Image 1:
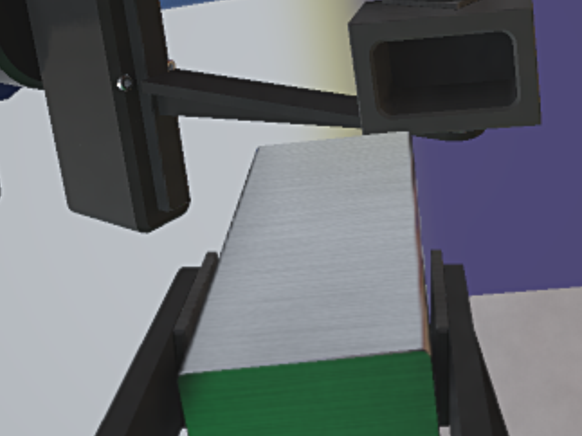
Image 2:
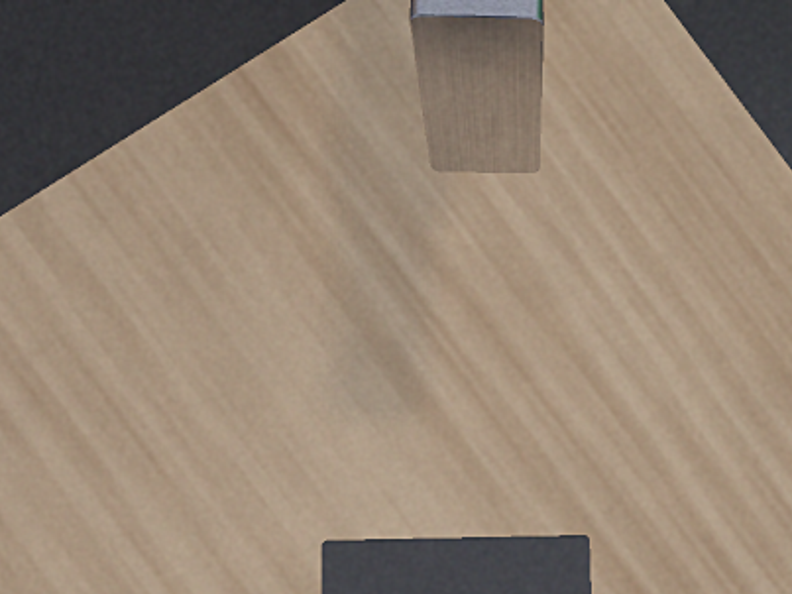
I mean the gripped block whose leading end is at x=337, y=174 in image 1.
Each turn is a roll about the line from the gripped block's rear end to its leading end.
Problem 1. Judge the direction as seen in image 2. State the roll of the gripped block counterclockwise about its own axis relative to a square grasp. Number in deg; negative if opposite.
-5
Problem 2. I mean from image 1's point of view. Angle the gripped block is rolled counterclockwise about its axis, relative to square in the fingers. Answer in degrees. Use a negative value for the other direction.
5
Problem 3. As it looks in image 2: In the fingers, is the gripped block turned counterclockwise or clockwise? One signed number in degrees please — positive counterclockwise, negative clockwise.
-5
